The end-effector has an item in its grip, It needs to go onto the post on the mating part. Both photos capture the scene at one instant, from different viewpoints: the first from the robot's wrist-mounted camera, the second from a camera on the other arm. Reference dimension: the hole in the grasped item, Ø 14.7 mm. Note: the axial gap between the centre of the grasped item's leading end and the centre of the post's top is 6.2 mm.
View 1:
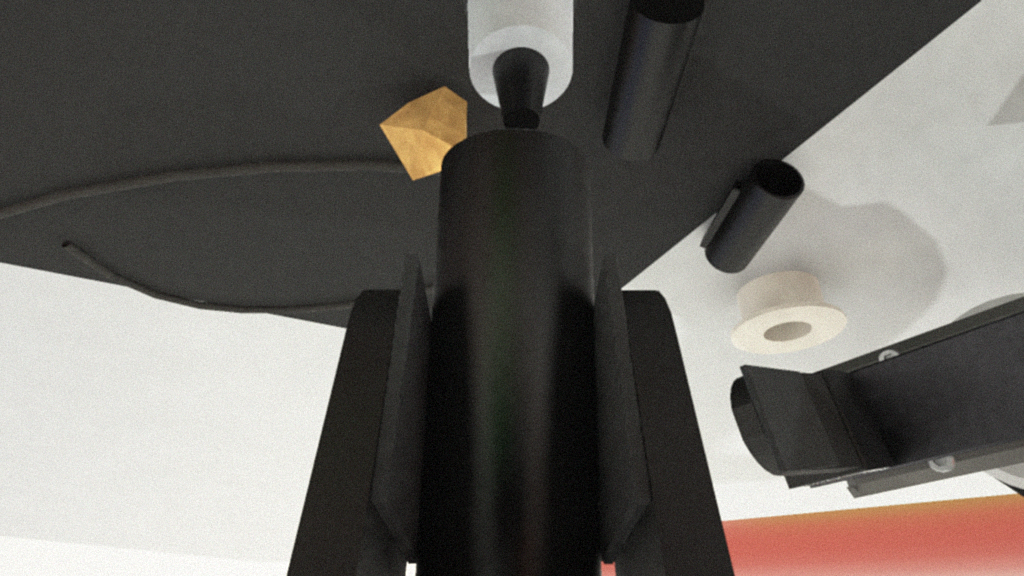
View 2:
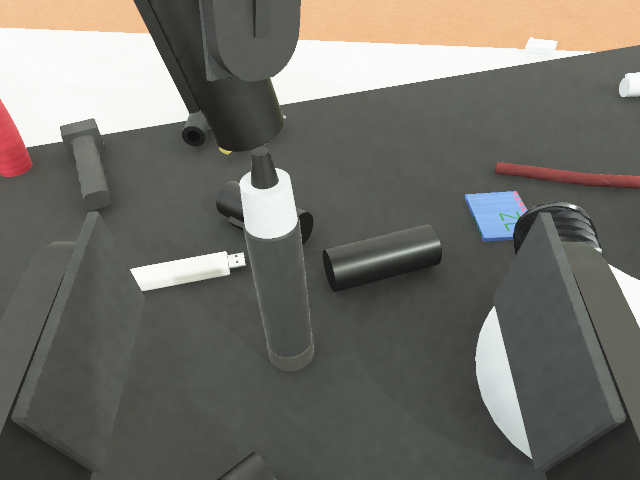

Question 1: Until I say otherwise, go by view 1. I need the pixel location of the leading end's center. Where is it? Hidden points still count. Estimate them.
(515, 169)
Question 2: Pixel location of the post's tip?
(521, 121)
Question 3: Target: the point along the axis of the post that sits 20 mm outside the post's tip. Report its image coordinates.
(523, 265)
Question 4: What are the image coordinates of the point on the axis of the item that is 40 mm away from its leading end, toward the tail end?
(508, 553)
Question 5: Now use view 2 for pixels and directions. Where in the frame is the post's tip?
(260, 151)
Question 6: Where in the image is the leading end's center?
(249, 129)
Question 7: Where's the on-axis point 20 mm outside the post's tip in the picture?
(247, 70)
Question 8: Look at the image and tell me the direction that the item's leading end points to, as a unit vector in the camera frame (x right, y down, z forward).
[0.23, 0.65, 0.72]
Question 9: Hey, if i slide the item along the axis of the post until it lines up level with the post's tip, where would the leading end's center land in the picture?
(253, 152)
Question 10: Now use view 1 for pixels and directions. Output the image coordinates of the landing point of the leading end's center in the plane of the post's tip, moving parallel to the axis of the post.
(515, 130)
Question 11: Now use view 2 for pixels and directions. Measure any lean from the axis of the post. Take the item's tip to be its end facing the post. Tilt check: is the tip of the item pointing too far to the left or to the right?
right
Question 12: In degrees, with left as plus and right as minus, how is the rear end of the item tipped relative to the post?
+11°
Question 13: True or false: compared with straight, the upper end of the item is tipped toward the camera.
True
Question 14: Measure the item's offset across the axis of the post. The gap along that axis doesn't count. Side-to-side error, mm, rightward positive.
-1.6 mm
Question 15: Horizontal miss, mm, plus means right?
-1.6 mm
